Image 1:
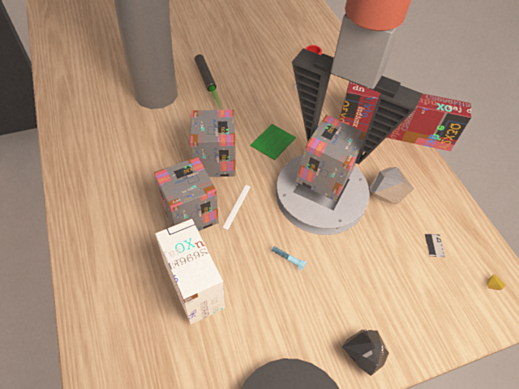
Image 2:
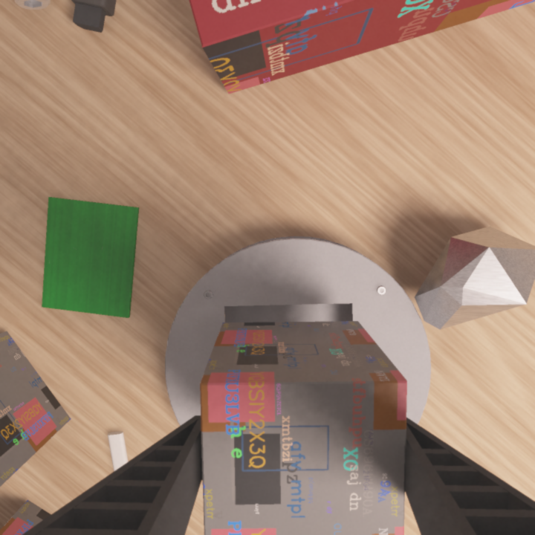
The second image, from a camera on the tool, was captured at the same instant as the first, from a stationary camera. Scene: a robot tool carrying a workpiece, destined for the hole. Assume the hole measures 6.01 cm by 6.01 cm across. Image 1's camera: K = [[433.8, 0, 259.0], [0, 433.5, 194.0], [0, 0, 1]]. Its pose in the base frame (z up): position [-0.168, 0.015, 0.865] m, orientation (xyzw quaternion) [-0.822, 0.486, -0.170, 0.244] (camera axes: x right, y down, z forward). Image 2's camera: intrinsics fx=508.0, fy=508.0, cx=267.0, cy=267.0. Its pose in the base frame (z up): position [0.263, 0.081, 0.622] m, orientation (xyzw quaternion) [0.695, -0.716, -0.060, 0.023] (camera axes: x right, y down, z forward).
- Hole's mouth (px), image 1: [321, 185]
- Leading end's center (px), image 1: [324, 176]
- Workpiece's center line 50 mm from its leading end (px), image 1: [333, 152]
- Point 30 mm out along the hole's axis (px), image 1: [325, 172]
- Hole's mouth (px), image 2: [289, 367]
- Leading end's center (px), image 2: [290, 386]
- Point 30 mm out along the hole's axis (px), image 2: [289, 389]
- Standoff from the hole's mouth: 23 mm
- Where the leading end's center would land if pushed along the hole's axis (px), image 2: [291, 370]
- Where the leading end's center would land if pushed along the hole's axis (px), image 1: [321, 186]
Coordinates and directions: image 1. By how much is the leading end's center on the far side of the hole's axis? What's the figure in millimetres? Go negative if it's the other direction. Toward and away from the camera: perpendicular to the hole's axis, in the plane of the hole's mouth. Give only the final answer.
-2
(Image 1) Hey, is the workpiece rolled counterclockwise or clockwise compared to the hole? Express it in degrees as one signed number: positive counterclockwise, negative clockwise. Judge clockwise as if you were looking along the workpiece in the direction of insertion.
-1
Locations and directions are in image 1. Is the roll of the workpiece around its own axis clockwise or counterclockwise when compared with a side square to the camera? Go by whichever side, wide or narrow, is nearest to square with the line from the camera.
Clockwise
